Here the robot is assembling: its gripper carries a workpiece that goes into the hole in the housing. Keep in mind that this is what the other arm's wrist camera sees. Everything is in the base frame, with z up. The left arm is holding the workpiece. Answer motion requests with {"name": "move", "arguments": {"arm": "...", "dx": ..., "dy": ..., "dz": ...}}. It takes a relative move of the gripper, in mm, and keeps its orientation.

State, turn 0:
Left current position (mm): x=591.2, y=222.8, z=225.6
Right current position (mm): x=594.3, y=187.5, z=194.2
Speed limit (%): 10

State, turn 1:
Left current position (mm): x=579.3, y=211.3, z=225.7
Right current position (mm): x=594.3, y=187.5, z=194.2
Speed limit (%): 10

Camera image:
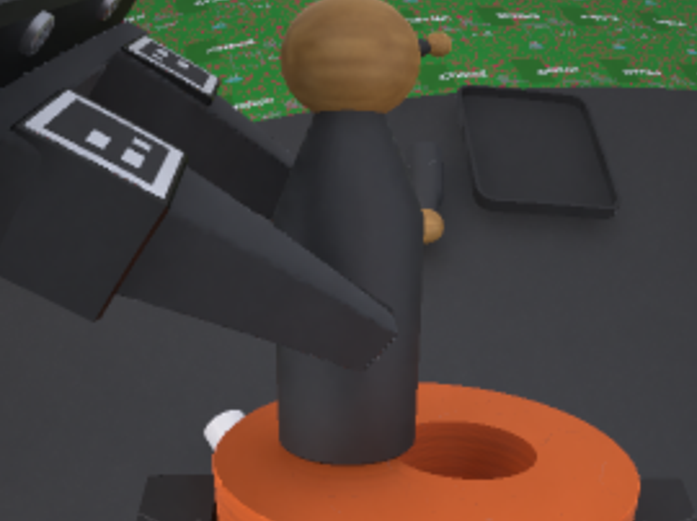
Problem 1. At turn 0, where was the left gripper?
x=591.2, y=222.8, z=225.6
